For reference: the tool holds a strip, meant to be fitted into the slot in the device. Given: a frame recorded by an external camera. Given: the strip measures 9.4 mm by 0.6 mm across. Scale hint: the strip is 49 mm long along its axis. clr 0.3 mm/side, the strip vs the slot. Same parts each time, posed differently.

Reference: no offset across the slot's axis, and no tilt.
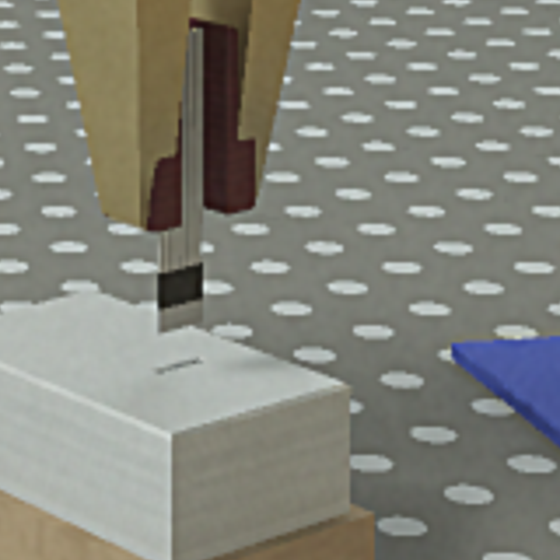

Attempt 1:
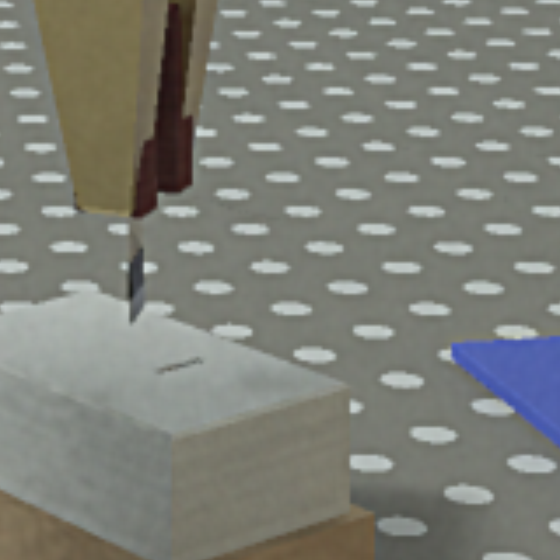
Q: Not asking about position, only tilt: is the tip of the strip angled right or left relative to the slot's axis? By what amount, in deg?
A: Right, 1.1°
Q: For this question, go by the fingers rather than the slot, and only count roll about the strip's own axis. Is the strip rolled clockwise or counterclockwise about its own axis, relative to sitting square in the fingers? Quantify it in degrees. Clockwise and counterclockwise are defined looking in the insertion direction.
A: Counterclockwise, 10.3°
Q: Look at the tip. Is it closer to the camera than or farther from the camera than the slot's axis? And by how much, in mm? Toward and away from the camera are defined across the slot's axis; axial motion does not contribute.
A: Closer, 6.9 mm
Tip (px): [137, 314]
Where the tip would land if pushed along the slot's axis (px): [137, 377]
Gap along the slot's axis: 10.4 mm

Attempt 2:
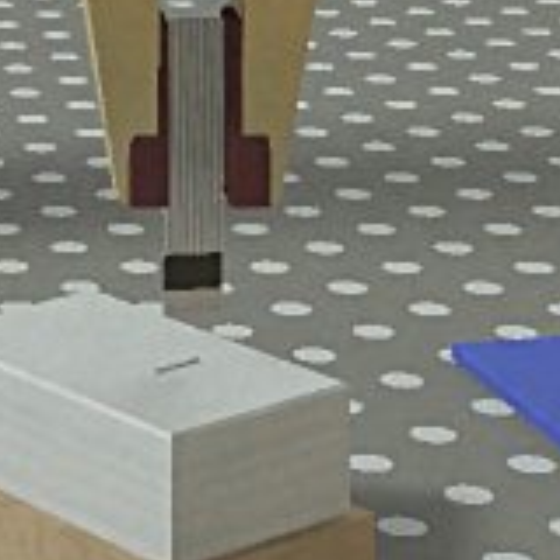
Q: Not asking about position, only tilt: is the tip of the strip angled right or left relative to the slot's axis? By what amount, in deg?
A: Left, 0.7°
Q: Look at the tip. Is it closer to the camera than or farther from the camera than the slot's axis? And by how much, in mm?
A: Farther, 2.0 mm
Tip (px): [191, 312]
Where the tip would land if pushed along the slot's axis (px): [191, 361]
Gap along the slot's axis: 8.2 mm
